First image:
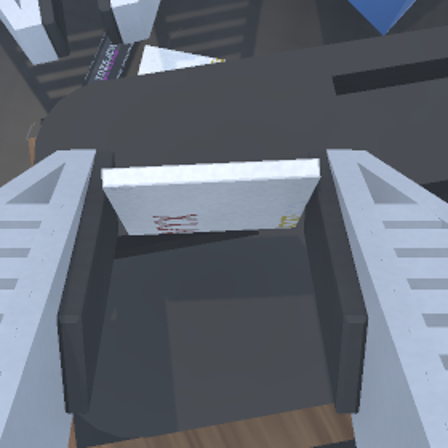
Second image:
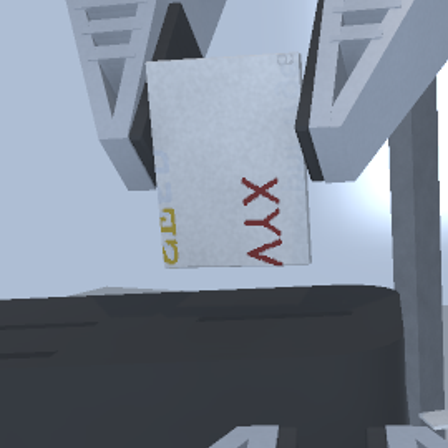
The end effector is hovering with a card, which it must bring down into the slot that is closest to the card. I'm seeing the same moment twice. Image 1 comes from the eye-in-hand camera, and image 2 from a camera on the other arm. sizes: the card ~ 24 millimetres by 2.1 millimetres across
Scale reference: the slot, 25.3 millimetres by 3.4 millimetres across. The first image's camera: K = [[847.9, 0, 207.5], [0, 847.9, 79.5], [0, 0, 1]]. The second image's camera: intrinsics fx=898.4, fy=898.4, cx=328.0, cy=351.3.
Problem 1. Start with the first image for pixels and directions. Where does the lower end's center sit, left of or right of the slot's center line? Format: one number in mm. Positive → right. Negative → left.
5.4
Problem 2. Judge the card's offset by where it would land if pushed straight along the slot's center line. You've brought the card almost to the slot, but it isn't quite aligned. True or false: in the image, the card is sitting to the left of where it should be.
False
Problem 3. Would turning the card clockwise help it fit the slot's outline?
No.
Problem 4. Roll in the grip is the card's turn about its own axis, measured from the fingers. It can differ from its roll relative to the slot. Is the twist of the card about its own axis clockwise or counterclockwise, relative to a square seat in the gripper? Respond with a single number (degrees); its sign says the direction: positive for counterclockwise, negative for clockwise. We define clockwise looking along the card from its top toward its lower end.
3
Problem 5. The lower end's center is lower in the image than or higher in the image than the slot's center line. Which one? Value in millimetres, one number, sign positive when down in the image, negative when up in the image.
-0.5
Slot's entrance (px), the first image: x=176, y=237
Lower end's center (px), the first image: x=211, y=224
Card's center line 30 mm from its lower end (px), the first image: x=211, y=176
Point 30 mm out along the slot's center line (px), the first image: x=168, y=197
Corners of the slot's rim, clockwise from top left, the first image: x=93, y=240, x=255, y=212, x=259, y=234, x=96, y=262
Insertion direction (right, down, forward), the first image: [0.00, 0.34, 0.94]
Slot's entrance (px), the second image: x=274, y=316
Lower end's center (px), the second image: x=237, y=265
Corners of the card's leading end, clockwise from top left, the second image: x=164, y=268, x=168, y=266, x=311, y=263, x=309, y=265
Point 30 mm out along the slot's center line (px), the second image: x=260, y=126
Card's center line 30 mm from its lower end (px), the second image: x=223, y=71
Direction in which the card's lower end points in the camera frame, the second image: [0.05, 0.97, 0.25]
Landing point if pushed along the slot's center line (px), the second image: x=241, y=317
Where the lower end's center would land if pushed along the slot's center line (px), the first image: x=211, y=234
